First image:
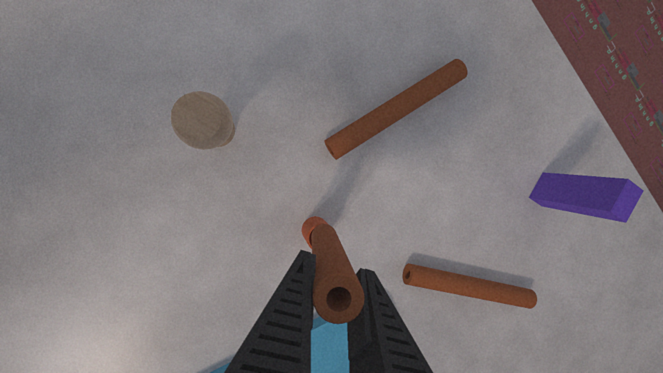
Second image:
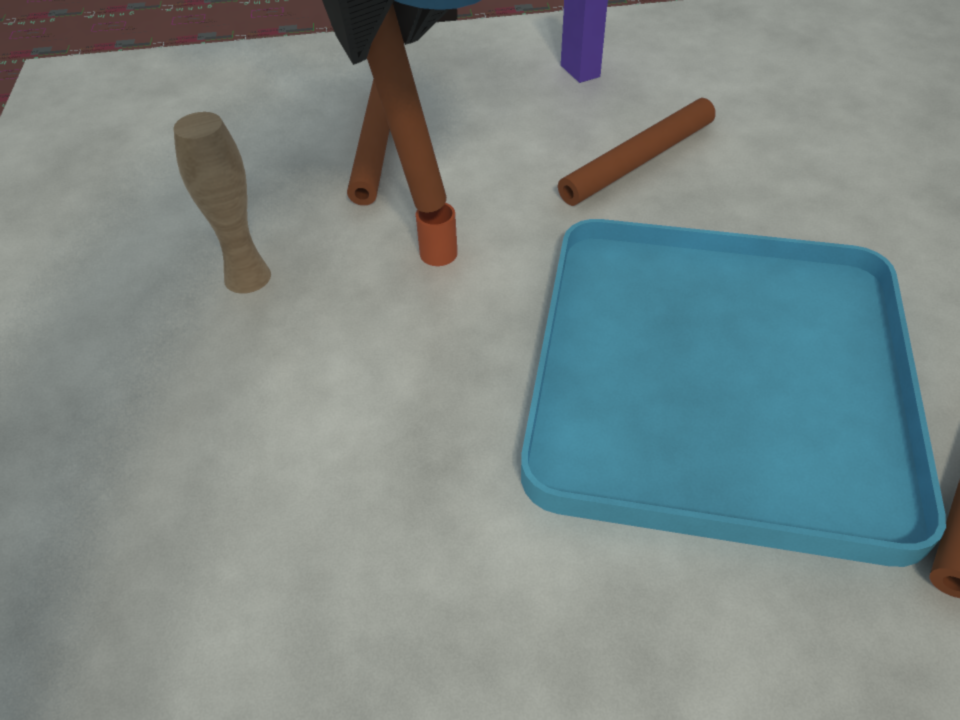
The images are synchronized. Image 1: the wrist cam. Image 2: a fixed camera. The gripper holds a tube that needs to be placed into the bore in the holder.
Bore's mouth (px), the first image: (321, 238)
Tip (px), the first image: (324, 236)
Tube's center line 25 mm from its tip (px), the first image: (325, 243)
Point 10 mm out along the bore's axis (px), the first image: (324, 241)
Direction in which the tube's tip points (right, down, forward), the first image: [-0.06, -0.03, 1.00]
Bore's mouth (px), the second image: (435, 213)
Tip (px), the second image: (430, 200)
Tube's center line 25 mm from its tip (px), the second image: (418, 161)
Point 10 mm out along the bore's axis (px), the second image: (434, 197)
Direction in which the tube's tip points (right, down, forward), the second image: [0.17, 0.57, 0.80]
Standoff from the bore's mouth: 6.7 mm
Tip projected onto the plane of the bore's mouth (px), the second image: (431, 211)
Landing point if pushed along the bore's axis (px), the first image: (322, 234)

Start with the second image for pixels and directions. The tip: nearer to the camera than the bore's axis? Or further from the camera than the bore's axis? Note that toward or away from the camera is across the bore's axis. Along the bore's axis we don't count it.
Further

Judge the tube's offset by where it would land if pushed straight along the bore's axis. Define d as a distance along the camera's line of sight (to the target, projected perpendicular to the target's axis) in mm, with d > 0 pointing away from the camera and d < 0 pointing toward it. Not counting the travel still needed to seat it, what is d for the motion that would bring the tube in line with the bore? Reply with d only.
-2.1

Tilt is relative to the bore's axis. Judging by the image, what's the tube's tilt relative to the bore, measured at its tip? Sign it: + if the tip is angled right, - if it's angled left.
9.0°

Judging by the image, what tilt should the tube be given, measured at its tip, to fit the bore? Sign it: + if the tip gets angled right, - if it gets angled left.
-9.0°

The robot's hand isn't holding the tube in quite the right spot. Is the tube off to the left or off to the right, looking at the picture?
It's off to the left.

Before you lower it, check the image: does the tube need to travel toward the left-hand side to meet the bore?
No

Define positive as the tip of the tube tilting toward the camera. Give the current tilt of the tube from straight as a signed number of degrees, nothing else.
-4.5

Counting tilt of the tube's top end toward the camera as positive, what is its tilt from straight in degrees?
4.5°
